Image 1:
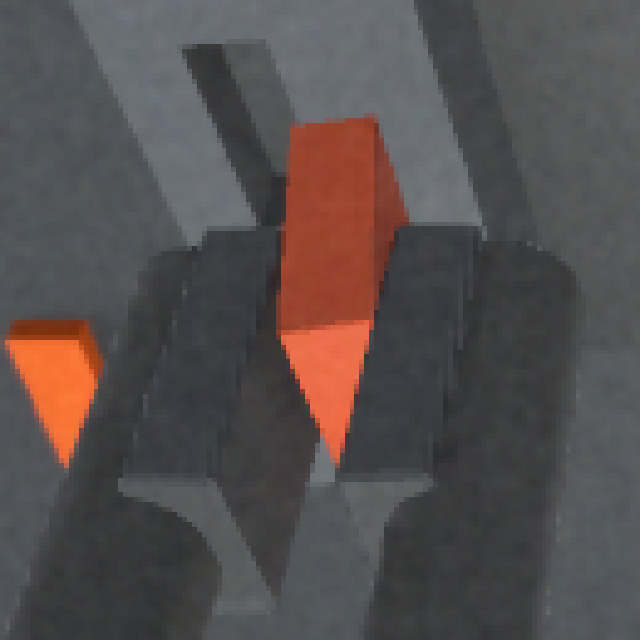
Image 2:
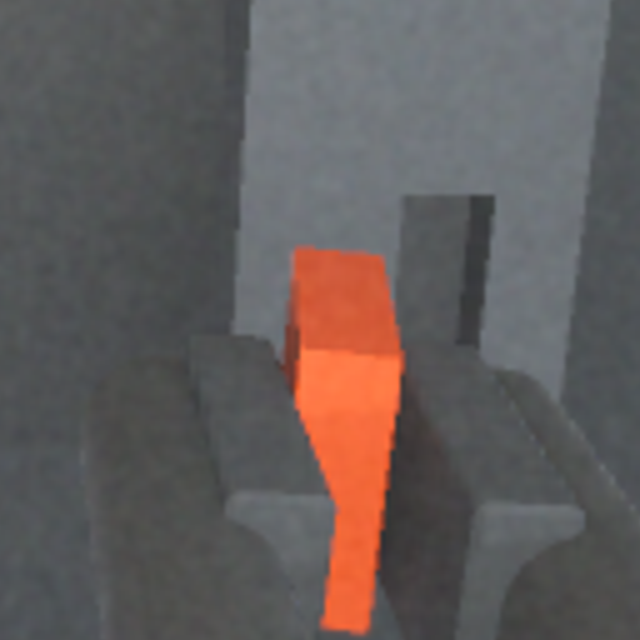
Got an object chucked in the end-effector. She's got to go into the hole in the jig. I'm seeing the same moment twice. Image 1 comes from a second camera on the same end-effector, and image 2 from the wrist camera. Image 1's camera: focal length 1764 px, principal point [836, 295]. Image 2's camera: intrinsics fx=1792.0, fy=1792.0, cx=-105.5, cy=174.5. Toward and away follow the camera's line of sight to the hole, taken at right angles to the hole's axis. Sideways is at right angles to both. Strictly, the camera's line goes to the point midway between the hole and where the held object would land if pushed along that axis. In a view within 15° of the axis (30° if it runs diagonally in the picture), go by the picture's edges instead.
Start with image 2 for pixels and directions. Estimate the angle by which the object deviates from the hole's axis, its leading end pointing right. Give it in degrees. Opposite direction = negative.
+5

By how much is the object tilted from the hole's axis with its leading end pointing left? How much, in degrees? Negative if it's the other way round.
-5

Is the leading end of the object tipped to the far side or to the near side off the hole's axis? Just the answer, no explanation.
far side

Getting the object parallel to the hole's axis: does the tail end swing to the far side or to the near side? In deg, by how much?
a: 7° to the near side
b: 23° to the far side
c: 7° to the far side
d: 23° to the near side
c

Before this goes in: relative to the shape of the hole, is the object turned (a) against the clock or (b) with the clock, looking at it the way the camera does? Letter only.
b

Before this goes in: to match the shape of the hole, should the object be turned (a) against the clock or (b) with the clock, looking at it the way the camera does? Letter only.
a
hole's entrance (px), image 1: [262, 138]
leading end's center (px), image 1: [364, 207]
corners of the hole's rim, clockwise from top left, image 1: [178, 46], [265, 40], [338, 222], [259, 228]
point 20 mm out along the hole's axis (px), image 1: [212, 297]
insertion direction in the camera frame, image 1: [-0.02, -0.72, 0.69]
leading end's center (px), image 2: [324, 372]
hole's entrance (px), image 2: [437, 313]
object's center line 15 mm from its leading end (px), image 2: [330, 450]
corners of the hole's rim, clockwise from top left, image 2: [403, 195], [495, 195], [470, 427], [383, 425]
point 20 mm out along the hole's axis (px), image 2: [495, 423]
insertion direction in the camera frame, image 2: [0.06, -0.35, 0.94]
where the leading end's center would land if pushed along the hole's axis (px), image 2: [304, 316]
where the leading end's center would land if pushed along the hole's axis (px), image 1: [384, 125]
